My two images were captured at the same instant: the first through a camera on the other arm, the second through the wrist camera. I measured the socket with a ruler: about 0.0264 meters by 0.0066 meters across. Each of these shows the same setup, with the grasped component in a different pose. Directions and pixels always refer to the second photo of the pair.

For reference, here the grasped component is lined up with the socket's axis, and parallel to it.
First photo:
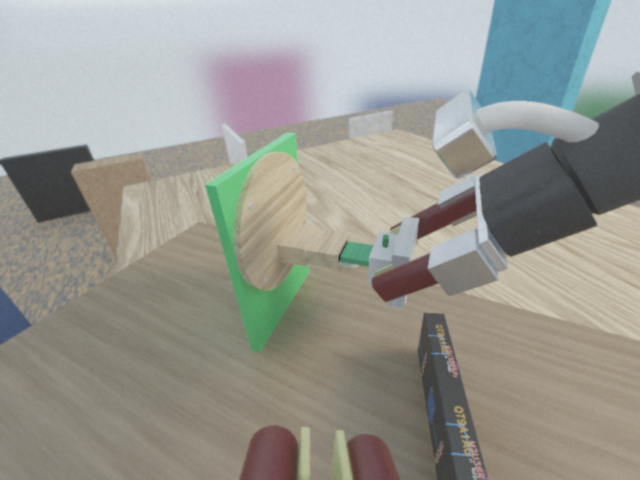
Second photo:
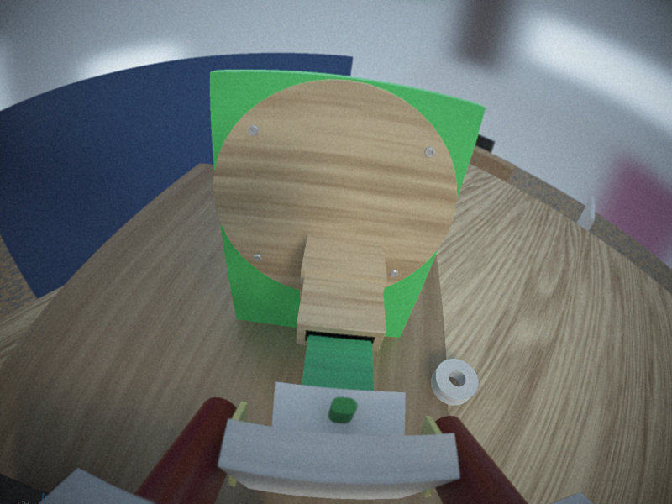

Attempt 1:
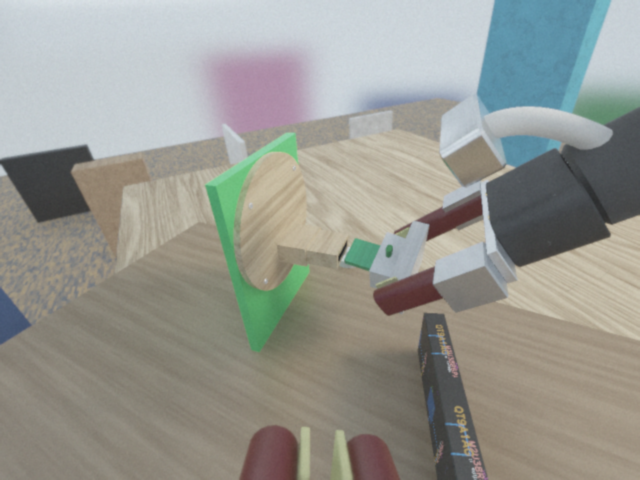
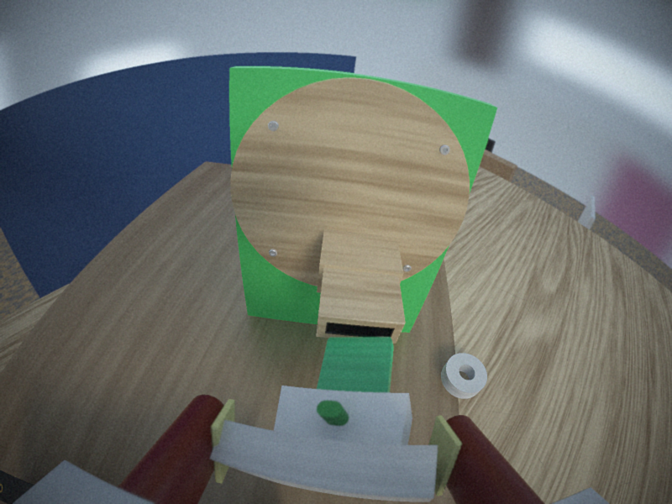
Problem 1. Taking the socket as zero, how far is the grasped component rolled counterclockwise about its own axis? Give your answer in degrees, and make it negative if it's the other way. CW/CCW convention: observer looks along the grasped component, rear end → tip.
20.7
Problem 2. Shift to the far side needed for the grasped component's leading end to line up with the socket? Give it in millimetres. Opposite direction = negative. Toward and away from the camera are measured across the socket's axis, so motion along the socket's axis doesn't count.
1.9
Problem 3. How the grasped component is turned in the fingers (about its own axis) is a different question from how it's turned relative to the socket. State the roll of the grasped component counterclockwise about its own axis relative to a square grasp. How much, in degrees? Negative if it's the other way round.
21.0
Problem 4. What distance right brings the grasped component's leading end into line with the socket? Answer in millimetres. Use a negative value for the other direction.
-0.5
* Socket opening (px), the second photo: (359,331)

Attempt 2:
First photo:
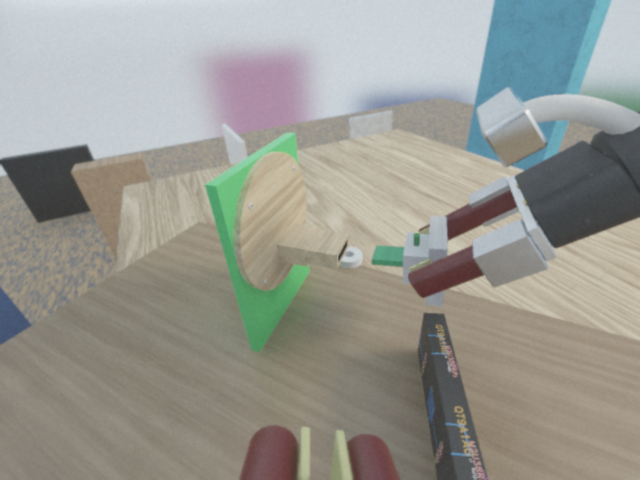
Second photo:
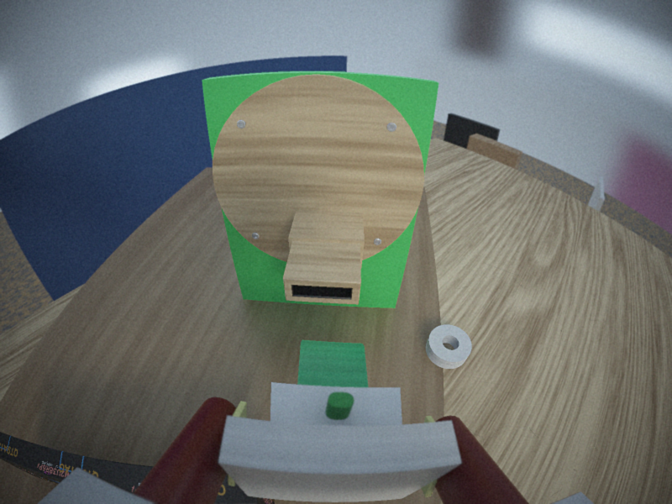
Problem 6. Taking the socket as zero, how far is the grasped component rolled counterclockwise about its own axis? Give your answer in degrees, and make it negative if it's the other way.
-4.8
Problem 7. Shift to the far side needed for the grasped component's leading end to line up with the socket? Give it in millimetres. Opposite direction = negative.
-2.8
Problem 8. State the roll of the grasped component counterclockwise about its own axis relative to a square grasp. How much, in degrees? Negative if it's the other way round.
0.2
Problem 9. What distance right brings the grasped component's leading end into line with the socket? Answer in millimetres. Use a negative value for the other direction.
-6.3
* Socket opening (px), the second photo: (321,292)

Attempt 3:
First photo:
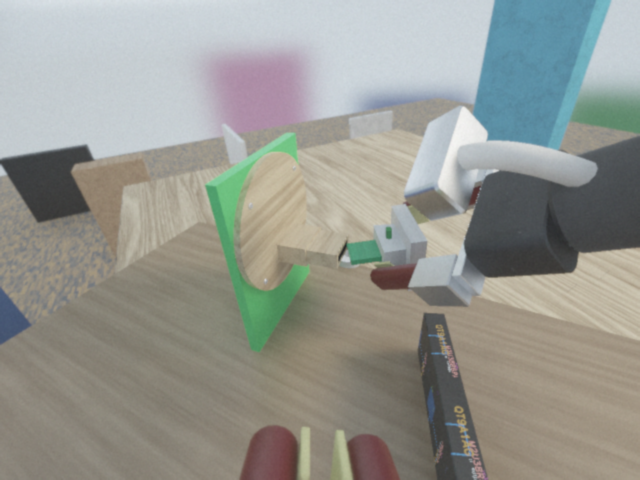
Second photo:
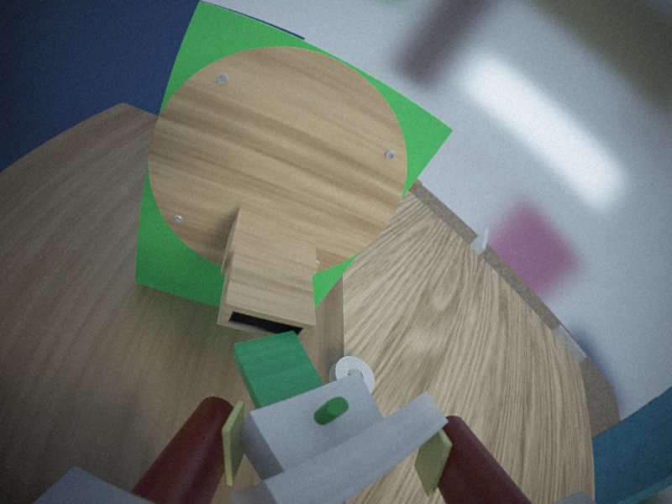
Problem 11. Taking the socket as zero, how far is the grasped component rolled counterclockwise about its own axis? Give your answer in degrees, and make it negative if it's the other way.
2.8
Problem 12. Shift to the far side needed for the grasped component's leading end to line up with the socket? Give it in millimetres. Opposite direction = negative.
-2.2
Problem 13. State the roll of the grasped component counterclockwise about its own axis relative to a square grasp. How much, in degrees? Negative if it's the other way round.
-23.3
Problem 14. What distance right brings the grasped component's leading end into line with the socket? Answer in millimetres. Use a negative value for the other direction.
0.9
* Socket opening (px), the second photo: (266,325)
